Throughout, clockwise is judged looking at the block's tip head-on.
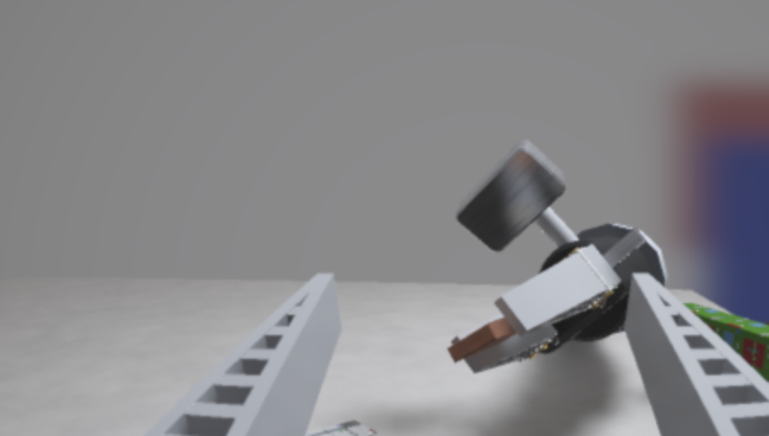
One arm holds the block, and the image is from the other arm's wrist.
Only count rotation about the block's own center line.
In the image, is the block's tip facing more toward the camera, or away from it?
Toward
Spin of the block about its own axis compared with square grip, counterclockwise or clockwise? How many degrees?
Clockwise, 9°
